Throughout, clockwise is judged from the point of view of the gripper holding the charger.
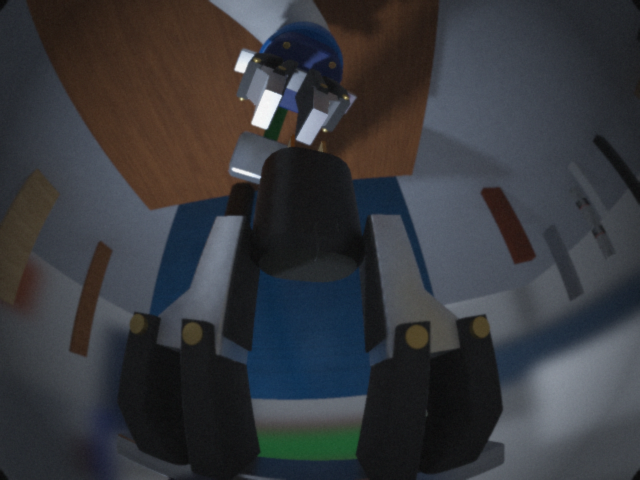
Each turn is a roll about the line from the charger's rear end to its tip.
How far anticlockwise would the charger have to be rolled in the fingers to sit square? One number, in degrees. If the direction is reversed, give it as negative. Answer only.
19

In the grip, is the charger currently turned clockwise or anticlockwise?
Clockwise
